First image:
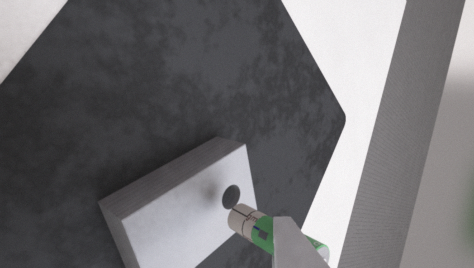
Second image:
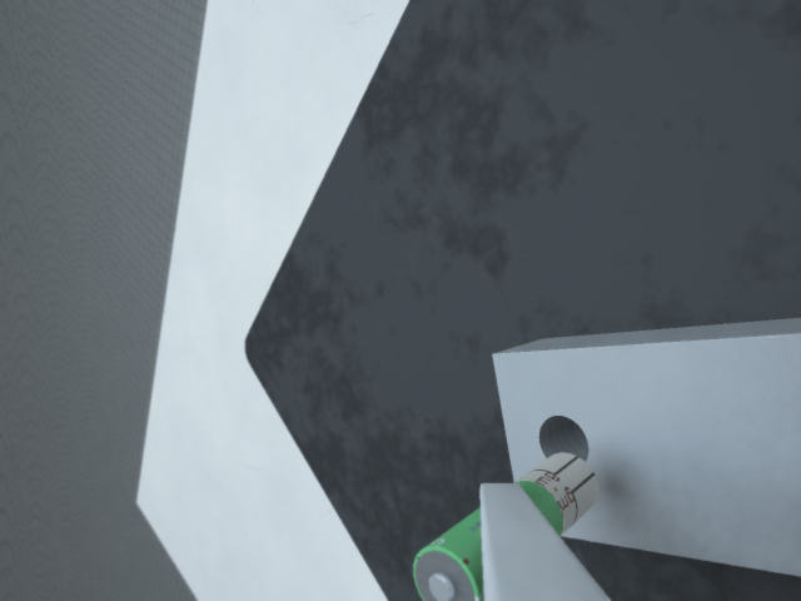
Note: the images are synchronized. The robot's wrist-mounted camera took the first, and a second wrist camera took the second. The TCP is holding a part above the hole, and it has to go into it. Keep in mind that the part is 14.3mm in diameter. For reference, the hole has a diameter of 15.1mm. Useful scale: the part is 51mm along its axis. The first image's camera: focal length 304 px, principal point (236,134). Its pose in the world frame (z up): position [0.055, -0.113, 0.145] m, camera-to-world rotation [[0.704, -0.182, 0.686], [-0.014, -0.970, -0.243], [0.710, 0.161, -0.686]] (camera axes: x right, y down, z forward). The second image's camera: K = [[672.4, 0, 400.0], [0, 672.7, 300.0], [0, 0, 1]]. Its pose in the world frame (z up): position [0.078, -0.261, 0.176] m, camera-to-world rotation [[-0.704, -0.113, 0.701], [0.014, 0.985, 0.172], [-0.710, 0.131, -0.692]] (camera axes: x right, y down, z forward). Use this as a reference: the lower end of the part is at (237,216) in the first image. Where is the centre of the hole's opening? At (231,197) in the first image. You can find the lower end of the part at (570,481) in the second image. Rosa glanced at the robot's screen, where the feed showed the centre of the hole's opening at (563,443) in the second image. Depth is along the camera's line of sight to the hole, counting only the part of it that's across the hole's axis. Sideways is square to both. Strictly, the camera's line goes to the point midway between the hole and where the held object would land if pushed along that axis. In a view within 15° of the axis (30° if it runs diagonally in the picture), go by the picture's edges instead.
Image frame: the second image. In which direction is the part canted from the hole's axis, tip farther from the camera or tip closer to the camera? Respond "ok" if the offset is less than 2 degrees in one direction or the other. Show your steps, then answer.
If it were straight, the part would be seen about 38° from end-on
It's seen about 35° from end-on
Its rear end leans 38 - 35 = 3° closer to the camera, so its tip points farther from the camera
Answer: Farther
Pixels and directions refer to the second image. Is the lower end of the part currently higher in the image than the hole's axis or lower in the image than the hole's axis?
Lower
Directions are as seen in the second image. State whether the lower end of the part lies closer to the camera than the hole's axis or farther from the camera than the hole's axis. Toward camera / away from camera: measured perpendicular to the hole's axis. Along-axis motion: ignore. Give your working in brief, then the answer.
The second image: tip at (570,481), hole at (563,443)
The first image: tip at (237,216), hole at (231,197)
Let g be the gap along the axis, d the offset away from the second image's camera, and s the offset downward in the second image
s ≈ 8.7 mm
In the second image it looks 2.9 mm out along the axis: 0.61 g + 0.8 d - 0.03 s = 2.9
In the first image it looks 7.6 mm across the axis (down is positive): -0.96 d - 0.27 s = 7.6
Solving: g = 18.8 mm, d = -10.4 mm
Answer: Closer
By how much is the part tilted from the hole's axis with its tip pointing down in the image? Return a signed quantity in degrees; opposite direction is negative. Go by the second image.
-5
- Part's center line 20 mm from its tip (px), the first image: (265,231)
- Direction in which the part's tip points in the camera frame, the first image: [-0.64, -0.15, 0.76]
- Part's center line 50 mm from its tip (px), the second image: (443,586)
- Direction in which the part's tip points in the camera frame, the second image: [0.64, -0.17, 0.75]
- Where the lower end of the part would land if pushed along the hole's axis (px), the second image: (610,458)
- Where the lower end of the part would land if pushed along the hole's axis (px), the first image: (213,204)
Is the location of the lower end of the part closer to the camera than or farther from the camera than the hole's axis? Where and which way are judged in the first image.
Closer
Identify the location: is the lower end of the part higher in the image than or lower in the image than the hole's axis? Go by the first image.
Lower
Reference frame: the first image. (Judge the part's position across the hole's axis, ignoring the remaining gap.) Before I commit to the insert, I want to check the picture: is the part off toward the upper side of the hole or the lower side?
It's off toward the lower side in the picture.
